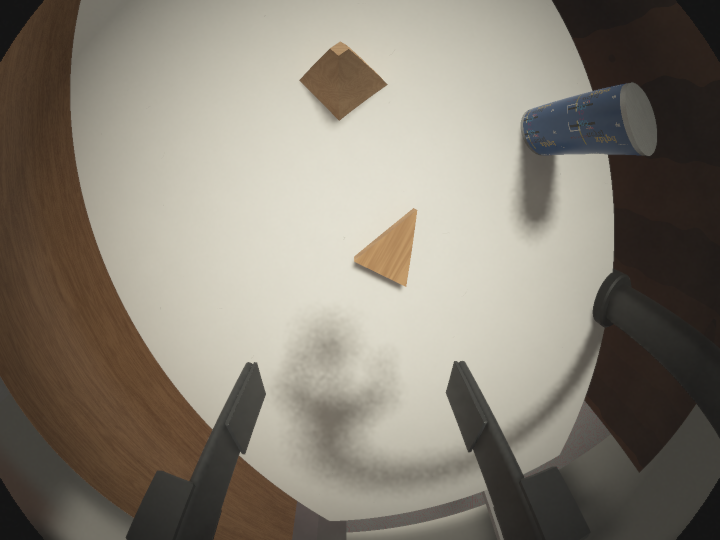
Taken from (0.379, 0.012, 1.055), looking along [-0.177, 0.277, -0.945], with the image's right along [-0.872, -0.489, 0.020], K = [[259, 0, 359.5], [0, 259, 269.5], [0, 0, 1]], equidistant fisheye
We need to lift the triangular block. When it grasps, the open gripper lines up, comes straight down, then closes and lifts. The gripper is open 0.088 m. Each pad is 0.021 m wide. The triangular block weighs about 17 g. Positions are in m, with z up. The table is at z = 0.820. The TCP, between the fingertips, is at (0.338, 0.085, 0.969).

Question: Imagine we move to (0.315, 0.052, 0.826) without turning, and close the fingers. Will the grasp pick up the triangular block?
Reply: Yes

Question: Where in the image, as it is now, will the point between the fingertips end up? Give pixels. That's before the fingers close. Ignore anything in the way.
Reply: (394, 256)

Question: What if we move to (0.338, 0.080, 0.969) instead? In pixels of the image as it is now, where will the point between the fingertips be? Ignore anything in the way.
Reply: (361, 375)

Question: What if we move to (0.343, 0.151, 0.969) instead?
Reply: (294, 444)

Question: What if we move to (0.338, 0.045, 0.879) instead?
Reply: (382, 253)

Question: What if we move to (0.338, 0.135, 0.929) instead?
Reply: (319, 386)

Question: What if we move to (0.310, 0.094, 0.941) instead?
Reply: (389, 374)

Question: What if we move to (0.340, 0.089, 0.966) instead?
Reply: (347, 382)

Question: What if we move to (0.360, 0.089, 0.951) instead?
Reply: (313, 347)

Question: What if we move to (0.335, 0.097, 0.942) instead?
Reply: (350, 365)
